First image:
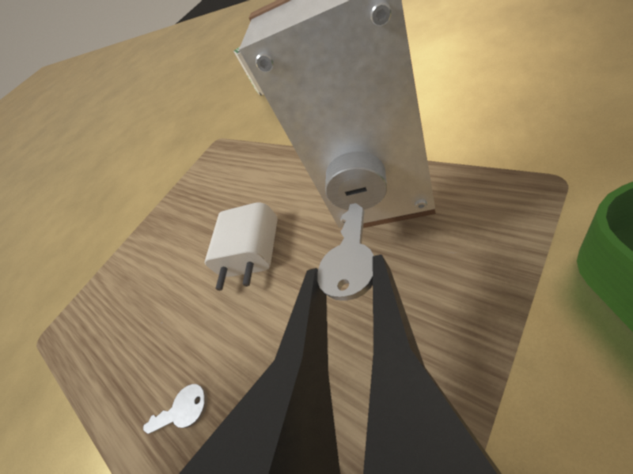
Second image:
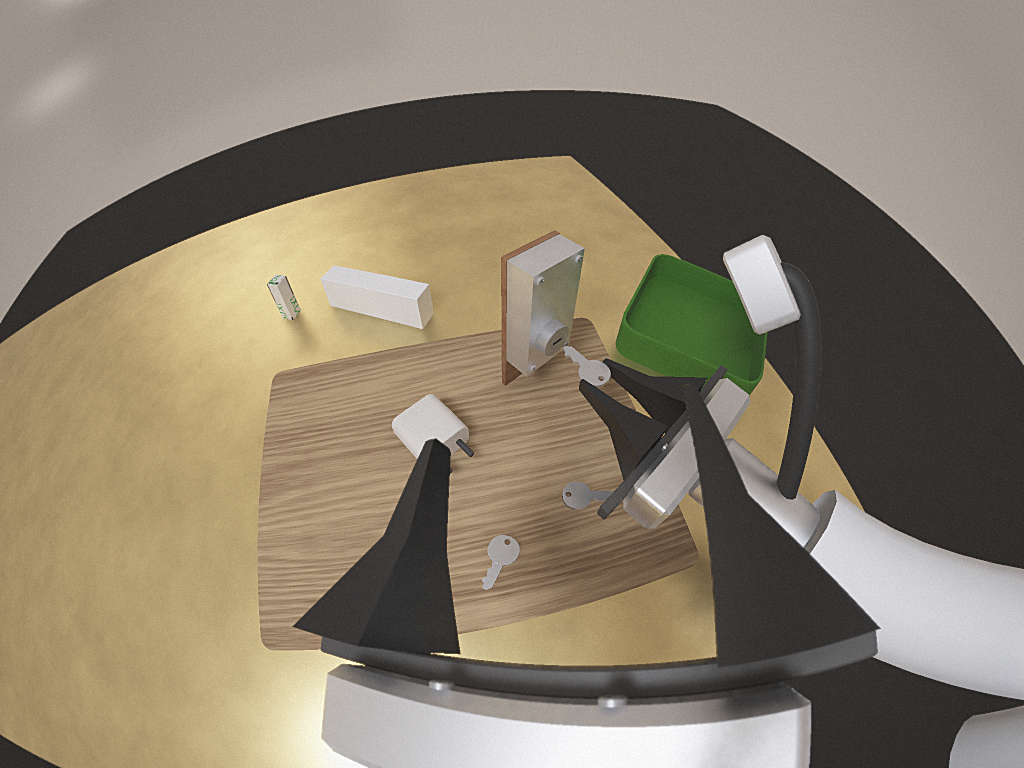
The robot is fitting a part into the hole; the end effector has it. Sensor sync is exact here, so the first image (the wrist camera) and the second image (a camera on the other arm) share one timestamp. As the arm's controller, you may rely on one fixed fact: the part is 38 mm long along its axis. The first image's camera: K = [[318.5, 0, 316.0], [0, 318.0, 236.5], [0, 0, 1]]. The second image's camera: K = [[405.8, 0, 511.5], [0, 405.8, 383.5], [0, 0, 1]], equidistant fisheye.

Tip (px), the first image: (353, 205)
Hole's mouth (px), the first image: (355, 191)
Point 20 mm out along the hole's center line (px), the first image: (357, 233)
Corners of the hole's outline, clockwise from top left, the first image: (344, 191), (365, 186), (367, 191), (346, 196)
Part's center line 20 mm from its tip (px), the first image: (349, 250)
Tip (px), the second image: (564, 347)
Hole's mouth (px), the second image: (557, 341)
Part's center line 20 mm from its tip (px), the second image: (585, 366)
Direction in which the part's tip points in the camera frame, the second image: [-0.61, -0.62, 0.49]
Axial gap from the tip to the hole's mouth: 7 mm
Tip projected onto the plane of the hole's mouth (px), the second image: (556, 342)
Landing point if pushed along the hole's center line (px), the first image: (353, 191)

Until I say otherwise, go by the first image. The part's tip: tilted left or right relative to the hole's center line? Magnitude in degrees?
Right, 6 degrees

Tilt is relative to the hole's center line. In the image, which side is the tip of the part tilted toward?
Right

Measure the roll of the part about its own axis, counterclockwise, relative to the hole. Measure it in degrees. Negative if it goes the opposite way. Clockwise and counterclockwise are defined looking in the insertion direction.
4

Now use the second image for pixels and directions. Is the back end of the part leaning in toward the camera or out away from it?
toward

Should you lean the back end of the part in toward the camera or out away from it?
away

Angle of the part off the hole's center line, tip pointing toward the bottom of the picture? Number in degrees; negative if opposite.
-4

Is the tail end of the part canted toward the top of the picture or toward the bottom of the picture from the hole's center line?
Down

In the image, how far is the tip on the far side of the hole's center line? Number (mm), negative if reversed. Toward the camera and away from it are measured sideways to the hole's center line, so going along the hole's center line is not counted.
-1
